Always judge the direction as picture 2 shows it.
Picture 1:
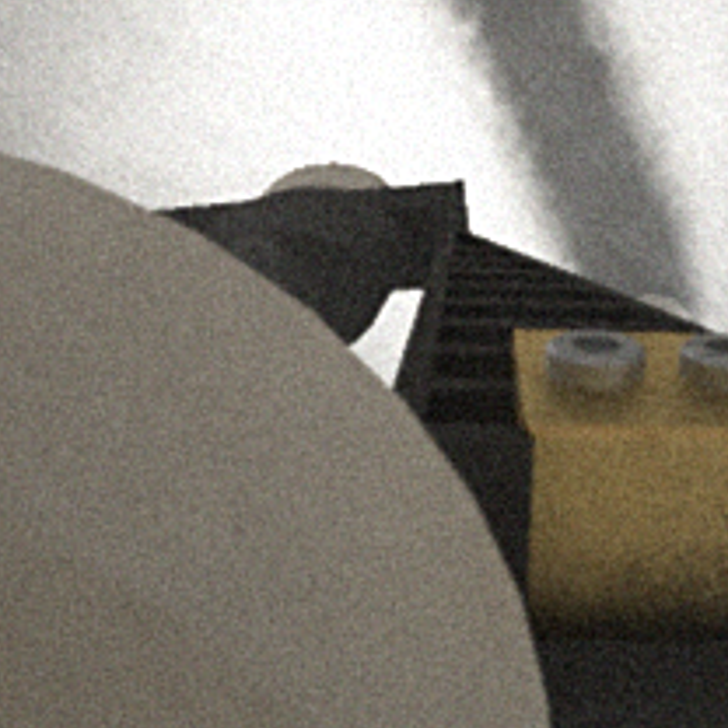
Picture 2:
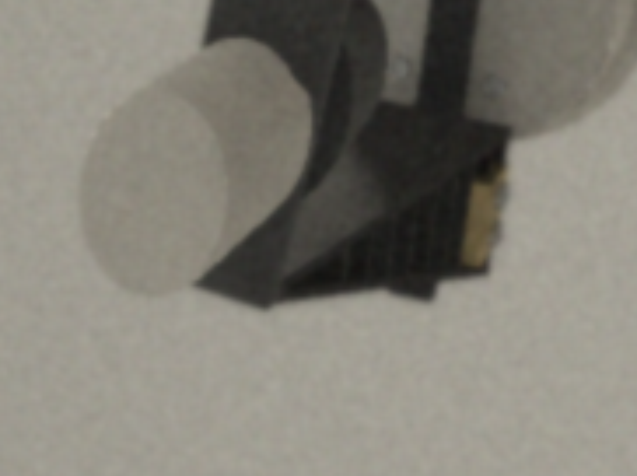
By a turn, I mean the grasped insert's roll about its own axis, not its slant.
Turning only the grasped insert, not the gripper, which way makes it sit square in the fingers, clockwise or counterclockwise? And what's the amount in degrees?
counterclockwise, 7.2 deg
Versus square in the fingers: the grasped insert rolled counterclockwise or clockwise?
clockwise
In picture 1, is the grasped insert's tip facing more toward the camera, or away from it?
away
